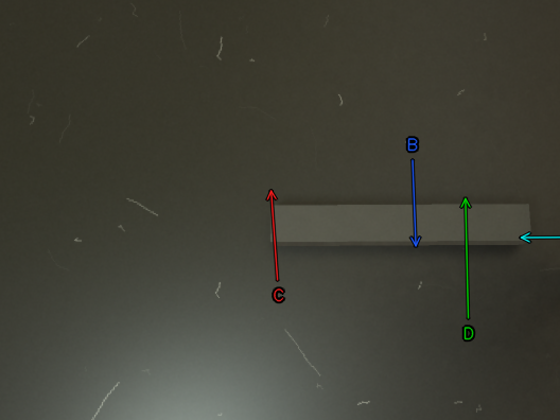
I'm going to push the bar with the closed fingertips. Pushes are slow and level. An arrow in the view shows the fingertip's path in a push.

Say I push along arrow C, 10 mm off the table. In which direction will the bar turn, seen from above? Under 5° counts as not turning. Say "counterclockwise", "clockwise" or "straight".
clockwise
